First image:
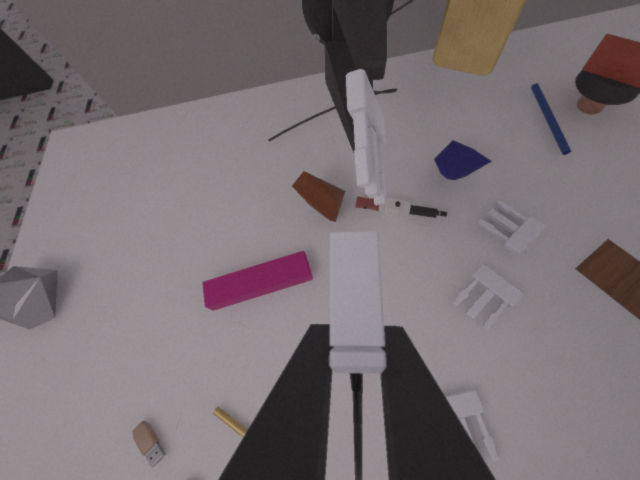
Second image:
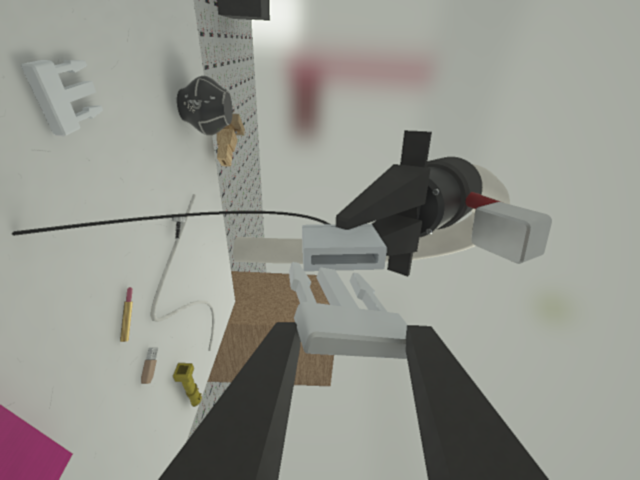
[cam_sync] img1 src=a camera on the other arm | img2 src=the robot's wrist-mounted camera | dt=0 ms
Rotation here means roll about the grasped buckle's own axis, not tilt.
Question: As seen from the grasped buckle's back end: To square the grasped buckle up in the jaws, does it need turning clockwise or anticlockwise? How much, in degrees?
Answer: 21.7° anticlockwise
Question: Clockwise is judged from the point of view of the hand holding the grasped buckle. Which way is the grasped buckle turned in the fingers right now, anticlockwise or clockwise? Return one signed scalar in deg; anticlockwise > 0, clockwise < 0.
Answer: -21.7
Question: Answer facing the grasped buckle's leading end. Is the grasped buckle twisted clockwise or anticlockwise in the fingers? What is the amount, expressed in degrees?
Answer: 21.7° anticlockwise
